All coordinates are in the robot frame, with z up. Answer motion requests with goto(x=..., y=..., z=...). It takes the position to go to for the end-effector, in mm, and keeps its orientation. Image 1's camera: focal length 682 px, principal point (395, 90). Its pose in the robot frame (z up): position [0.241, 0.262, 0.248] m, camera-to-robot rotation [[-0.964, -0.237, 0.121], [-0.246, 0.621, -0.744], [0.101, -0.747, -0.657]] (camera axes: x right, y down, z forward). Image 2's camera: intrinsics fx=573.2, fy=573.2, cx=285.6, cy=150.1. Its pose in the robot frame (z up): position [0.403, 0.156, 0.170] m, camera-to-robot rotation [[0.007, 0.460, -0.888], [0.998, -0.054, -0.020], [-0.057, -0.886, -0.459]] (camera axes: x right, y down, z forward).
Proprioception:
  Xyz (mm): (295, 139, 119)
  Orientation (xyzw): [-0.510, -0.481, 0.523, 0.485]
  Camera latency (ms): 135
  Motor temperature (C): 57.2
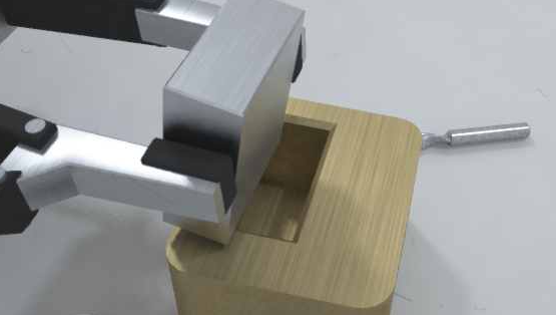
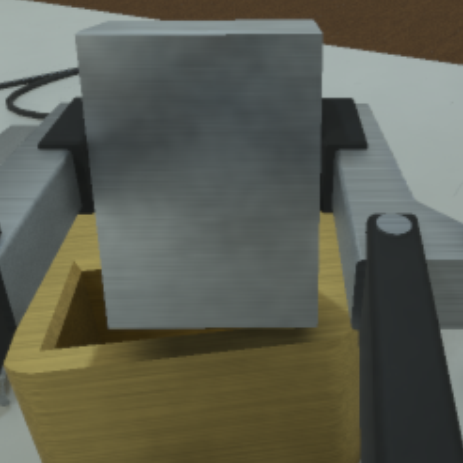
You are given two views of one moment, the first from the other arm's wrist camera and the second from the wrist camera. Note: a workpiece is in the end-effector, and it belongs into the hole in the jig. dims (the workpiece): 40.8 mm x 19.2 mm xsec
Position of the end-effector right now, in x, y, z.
(295, 139, 119)
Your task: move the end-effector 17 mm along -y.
goto(x=295, y=122, z=119)
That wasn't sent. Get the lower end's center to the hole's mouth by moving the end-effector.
goto(x=285, y=127, z=114)
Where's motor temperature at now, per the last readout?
57.2 C
